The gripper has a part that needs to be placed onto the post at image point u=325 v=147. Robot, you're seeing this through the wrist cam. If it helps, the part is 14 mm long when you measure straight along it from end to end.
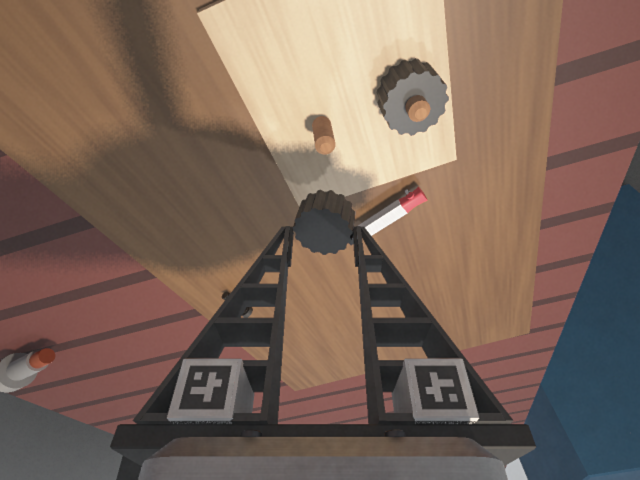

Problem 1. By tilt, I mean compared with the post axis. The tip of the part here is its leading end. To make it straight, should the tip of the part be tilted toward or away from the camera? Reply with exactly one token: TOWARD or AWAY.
TOWARD
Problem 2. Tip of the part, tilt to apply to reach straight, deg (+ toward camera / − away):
6°
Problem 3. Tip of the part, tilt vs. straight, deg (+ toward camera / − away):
-6°
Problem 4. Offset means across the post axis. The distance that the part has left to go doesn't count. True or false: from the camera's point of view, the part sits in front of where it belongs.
False
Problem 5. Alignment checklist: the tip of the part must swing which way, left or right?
left
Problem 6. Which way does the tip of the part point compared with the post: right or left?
Right
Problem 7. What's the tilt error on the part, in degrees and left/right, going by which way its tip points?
14° right
